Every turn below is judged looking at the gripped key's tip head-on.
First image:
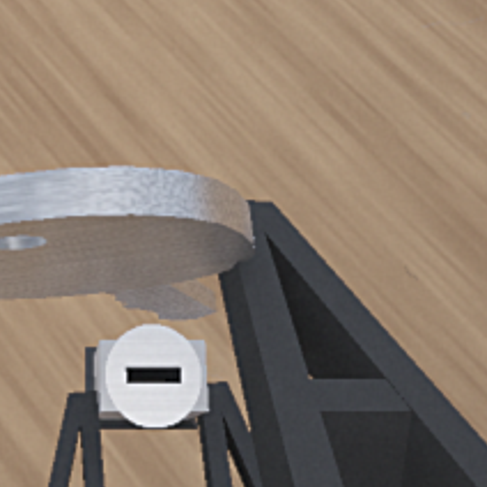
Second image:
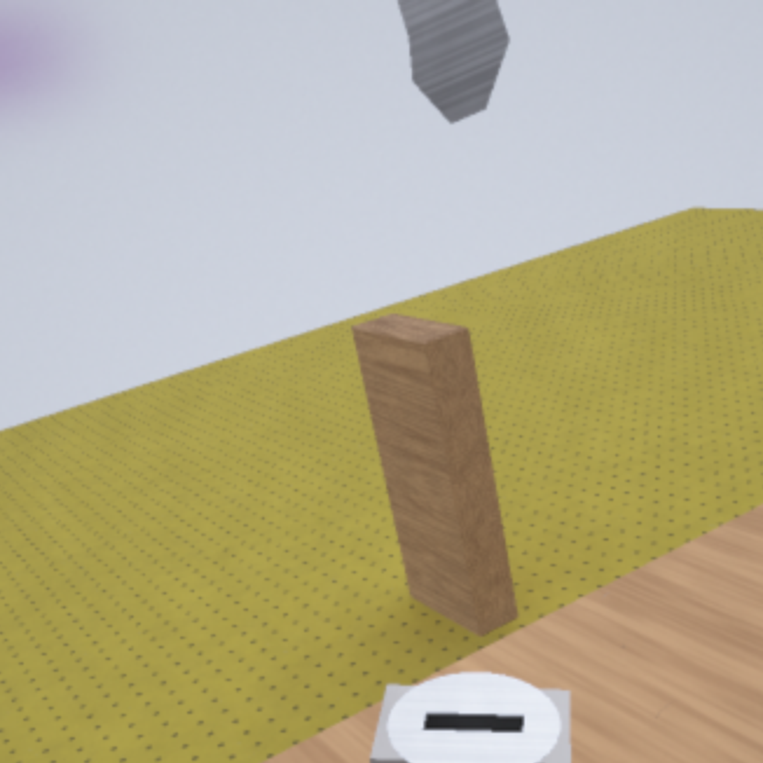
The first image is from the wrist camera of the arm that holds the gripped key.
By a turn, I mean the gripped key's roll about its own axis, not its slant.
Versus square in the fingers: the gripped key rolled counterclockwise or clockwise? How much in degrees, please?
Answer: 4 degrees clockwise
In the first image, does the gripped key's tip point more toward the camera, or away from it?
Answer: Away
